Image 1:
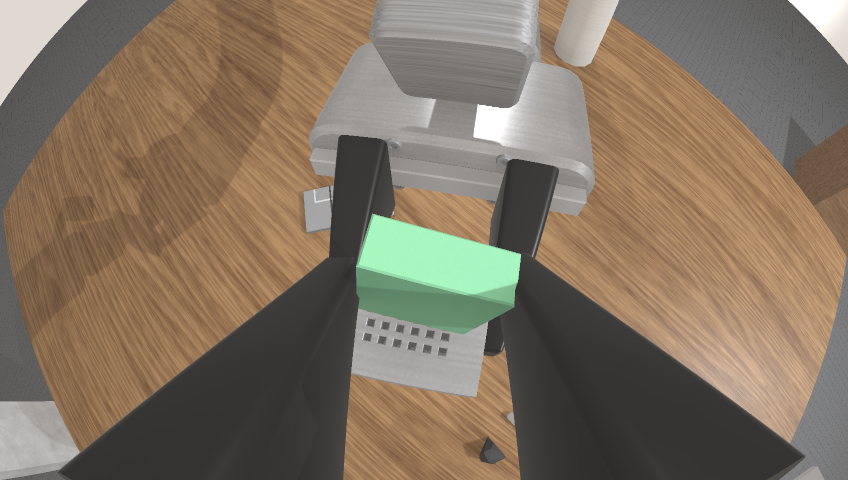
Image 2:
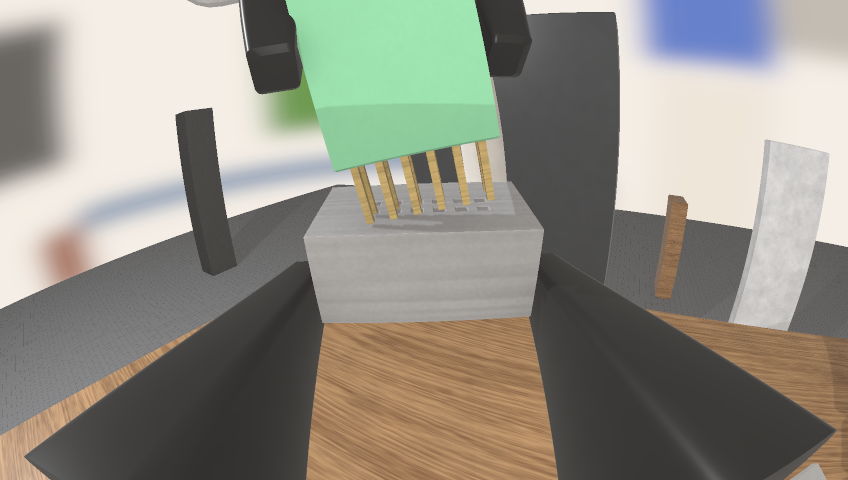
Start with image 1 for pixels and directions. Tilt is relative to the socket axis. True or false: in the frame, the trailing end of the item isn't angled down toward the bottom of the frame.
False
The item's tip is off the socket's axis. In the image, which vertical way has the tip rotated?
Up
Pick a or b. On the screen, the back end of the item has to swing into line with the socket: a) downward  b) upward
b
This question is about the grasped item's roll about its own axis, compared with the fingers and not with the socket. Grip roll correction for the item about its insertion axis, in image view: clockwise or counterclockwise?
counterclockwise
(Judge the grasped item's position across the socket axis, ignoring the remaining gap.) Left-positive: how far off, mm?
-0.8 mm
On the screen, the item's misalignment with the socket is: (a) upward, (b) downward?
(a) upward
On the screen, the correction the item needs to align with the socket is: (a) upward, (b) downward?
(b) downward
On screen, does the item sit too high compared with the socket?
Yes
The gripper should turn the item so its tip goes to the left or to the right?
So the tip goes to the right.
